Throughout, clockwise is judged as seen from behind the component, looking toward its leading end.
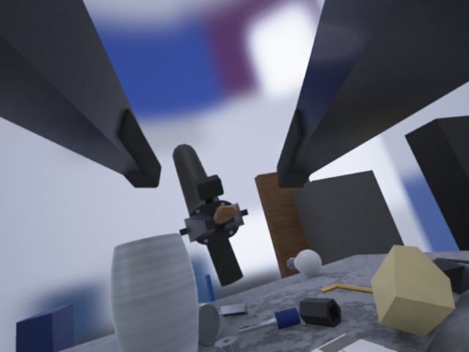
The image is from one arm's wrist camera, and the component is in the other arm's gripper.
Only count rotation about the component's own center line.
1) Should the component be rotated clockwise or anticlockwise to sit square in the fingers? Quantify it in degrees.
clockwise, 16°
